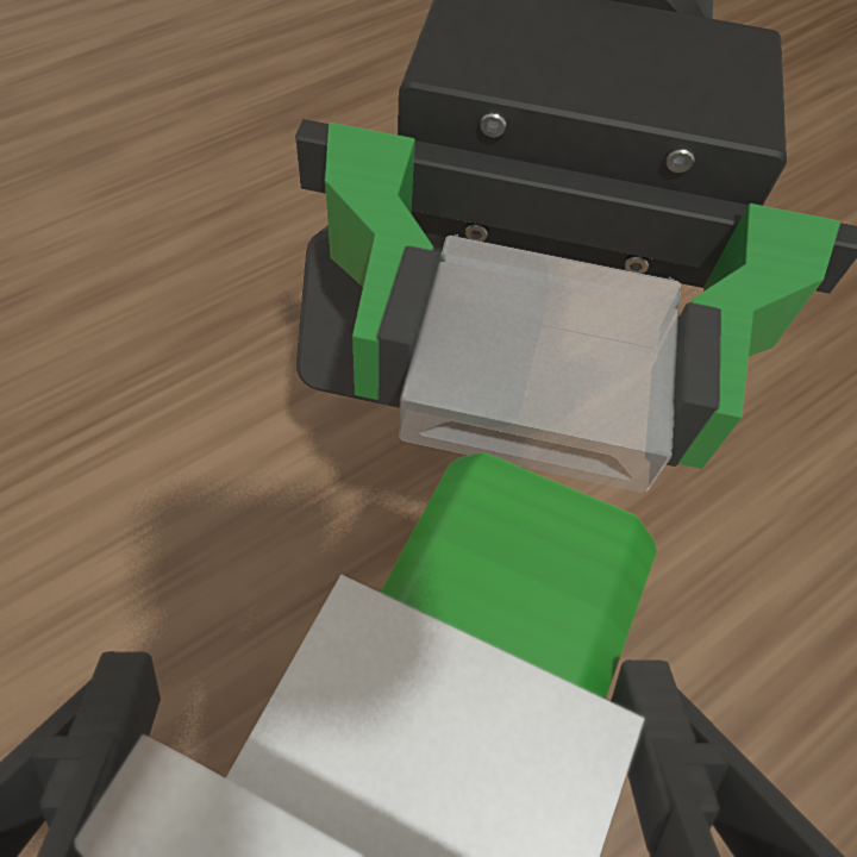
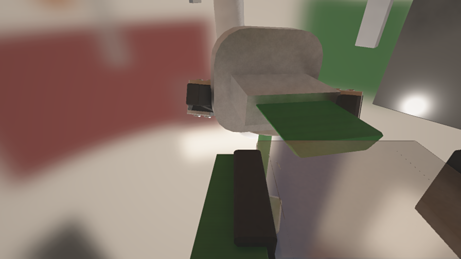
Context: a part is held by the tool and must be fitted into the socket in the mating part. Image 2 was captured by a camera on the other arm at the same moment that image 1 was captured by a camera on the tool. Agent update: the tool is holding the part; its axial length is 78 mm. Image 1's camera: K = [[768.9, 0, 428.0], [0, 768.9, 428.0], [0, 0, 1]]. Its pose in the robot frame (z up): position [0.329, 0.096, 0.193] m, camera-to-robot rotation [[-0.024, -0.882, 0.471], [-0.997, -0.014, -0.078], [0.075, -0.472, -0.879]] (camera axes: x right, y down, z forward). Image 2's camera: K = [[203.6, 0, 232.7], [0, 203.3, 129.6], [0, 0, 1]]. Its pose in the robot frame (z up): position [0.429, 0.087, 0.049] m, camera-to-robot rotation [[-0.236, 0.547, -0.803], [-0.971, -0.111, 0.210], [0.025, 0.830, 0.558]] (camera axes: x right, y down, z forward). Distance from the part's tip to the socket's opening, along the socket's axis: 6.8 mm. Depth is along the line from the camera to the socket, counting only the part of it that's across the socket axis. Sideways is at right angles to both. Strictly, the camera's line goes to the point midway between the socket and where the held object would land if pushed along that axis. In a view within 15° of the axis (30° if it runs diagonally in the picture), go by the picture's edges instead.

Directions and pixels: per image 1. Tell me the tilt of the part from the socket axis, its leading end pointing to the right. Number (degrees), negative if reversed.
14
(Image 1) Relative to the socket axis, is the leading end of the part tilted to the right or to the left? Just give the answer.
Right
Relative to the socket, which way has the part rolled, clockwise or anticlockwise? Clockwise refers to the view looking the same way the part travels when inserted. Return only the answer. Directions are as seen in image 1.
Anticlockwise
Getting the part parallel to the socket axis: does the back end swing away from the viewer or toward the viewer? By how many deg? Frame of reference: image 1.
1° away
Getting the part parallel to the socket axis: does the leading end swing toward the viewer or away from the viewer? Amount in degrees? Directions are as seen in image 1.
1° toward
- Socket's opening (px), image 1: (527, 448)
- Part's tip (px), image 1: (555, 491)
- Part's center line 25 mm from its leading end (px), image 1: (489, 639)
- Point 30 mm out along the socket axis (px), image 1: (496, 634)
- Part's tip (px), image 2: (337, 146)
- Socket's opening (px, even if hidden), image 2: (330, 159)
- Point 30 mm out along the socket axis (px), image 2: (299, 111)
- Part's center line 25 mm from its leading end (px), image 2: (296, 111)
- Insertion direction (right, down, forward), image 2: [0.00, 0.52, -0.85]
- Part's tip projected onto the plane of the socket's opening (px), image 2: (348, 161)
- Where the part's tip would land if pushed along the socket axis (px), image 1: (561, 453)
